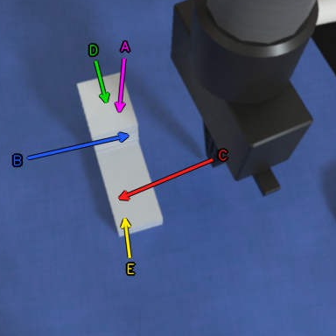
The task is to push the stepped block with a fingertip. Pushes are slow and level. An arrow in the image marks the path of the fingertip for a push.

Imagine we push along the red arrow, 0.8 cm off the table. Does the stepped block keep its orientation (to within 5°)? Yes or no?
No
